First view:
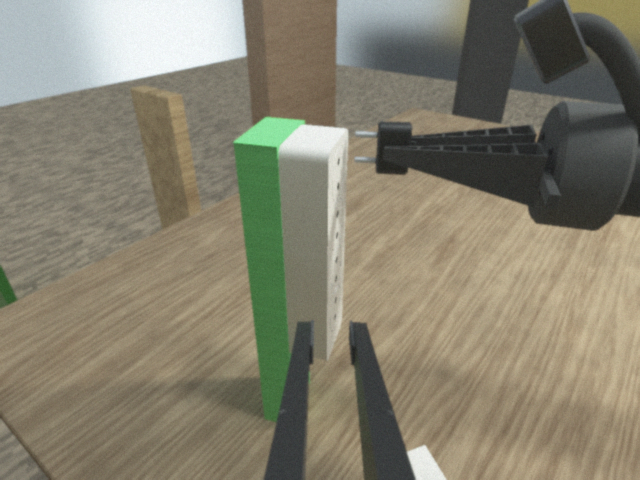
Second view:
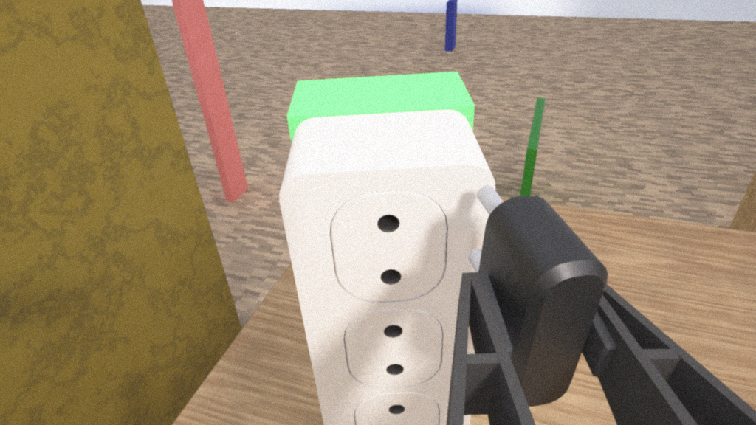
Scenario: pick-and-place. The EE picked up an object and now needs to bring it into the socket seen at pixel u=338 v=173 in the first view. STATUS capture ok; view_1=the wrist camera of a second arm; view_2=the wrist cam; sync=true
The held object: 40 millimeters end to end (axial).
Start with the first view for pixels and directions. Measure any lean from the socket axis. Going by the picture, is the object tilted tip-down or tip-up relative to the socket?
tip-down
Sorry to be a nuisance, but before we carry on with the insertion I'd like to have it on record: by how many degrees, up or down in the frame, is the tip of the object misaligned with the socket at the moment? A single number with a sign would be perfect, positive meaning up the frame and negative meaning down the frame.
-3.8°
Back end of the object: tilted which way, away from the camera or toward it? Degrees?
Away from the camera, 7.9°
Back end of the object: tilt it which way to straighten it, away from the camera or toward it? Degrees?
Toward the camera, 7.9°
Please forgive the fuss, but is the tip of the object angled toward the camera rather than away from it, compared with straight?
Yes
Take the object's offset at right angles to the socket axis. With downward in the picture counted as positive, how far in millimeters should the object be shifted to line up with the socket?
+20 mm
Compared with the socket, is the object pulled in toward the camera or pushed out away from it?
Pushed out
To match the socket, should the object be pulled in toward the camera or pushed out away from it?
Pulled in
